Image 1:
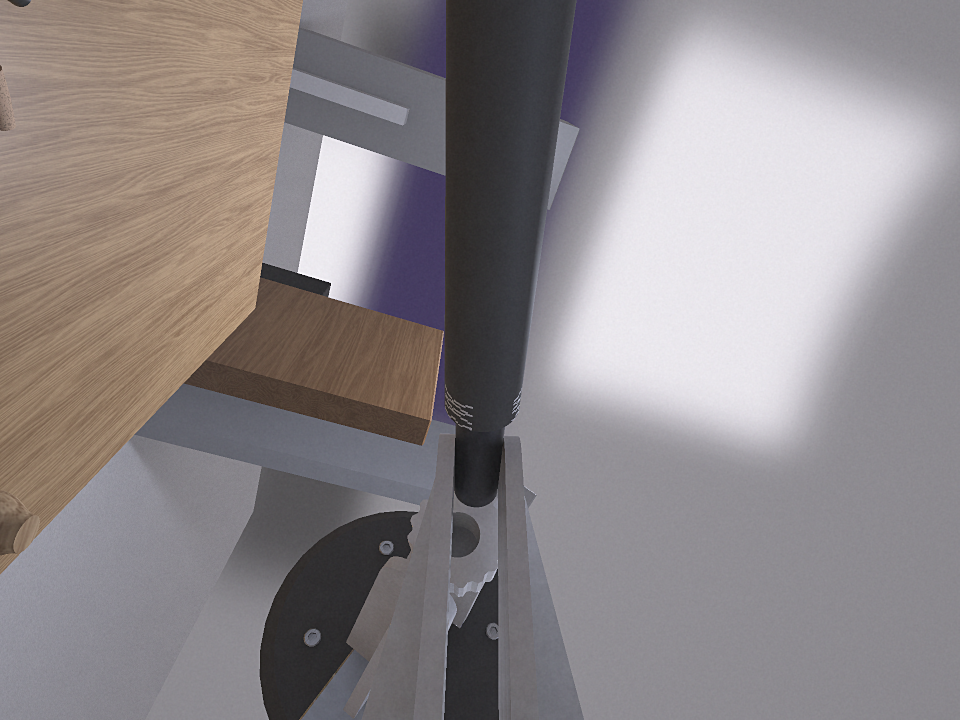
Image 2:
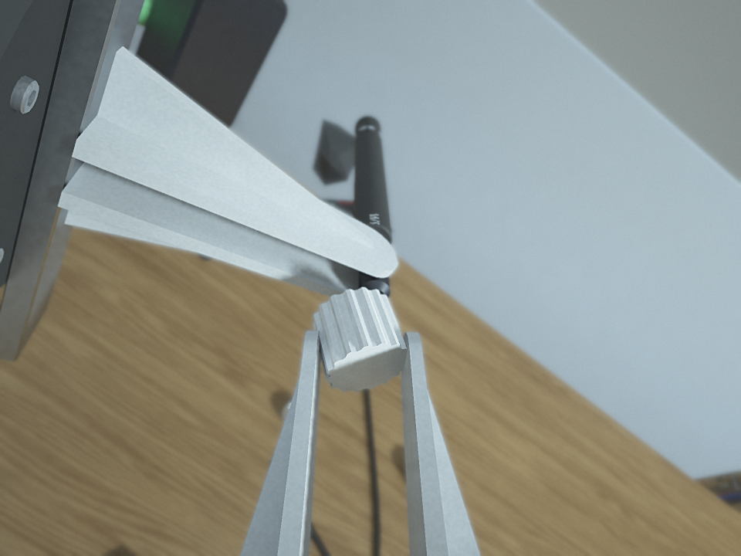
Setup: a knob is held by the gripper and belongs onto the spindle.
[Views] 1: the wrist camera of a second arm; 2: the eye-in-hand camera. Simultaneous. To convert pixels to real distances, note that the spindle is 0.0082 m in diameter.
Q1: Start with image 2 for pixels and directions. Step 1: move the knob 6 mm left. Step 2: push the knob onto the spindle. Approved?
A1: Not yet. That move goes the wrong way. Tilt the knob's tail end 15.1° left and 10.5° closer to the camera, pivoting on its leading end. Move the knob 6 mm right. Then guide it straight on.
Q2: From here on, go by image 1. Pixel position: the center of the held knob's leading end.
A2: (458, 534)
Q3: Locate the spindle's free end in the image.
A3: (475, 493)
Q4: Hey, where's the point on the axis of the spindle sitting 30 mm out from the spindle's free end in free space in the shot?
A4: (470, 567)
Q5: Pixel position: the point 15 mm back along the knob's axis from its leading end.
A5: (457, 548)
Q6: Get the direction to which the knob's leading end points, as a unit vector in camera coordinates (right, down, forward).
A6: [0.04, -0.47, -0.88]
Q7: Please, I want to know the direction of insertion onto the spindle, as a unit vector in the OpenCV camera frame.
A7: [0.05, -0.72, -0.69]
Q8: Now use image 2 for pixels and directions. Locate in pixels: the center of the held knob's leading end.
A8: (351, 314)
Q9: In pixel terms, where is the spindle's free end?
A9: (374, 296)
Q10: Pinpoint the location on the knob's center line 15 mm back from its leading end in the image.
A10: (368, 367)
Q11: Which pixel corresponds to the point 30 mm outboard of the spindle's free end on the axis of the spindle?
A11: (378, 395)
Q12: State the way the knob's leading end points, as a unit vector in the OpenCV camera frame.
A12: [-0.28, -0.73, 0.63]
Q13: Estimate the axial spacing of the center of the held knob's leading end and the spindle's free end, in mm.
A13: 7 mm
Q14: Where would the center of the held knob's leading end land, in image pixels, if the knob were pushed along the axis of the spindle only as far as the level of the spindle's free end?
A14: (351, 296)
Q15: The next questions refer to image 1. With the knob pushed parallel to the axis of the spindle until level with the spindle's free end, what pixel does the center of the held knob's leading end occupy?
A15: (458, 515)
